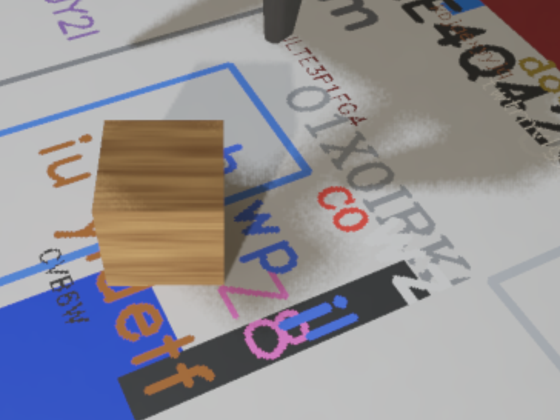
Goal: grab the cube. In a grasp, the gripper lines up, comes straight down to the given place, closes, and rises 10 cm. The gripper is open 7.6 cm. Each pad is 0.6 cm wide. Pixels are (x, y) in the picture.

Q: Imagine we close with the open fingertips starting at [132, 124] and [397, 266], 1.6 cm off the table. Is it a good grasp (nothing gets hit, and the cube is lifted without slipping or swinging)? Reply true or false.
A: false
